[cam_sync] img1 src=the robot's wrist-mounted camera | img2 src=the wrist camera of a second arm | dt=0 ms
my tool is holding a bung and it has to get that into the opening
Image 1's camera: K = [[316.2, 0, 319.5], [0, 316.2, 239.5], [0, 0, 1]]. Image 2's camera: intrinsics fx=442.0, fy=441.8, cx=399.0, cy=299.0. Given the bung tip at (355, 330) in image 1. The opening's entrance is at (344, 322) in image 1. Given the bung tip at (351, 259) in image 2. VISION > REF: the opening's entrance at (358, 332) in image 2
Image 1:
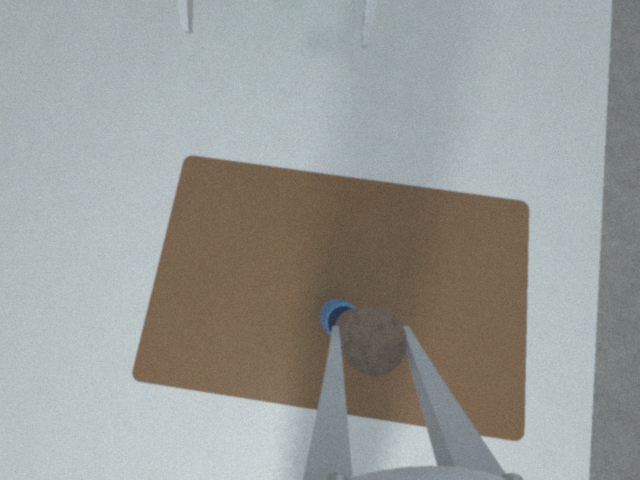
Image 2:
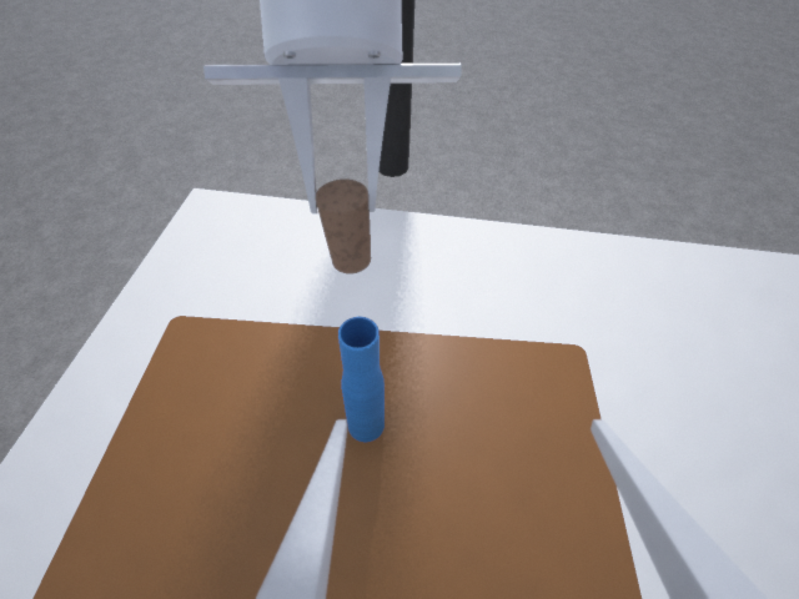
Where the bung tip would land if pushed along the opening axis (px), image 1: (344, 321)
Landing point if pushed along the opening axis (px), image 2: (358, 333)
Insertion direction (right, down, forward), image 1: [0.00, 0.19, 0.98]
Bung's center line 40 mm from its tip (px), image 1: (371, 339)
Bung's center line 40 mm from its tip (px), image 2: (342, 201)
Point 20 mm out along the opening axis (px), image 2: (357, 314)
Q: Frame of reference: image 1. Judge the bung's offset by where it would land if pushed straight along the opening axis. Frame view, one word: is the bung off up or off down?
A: up
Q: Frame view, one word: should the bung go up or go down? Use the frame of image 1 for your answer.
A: down
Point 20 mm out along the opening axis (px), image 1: (346, 324)
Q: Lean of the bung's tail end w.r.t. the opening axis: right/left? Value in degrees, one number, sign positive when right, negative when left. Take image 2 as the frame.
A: -3
